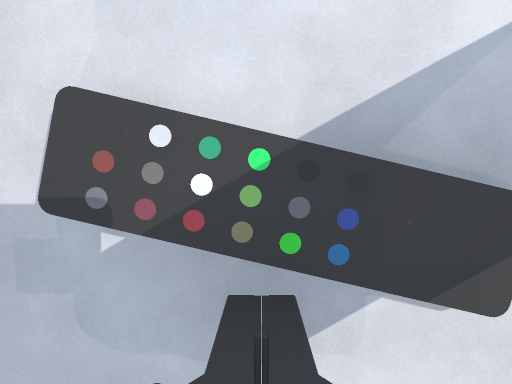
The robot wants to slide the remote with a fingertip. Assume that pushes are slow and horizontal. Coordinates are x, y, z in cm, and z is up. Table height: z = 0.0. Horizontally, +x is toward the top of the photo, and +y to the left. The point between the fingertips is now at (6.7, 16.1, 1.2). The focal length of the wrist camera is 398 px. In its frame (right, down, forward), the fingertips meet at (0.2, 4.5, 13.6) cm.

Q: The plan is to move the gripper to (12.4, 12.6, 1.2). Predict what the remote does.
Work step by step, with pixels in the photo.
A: The push goes from (261, 323) to (369, 156).
In the photo, it goes mostly up.
The center of mass is at (285, 201).
The push's line passes right of the center of mass.
Pushing up, right of the center of mass, turns it counterclockwise.
Answer: It slides, and turns counterclockwise by about 25° (seen from above).
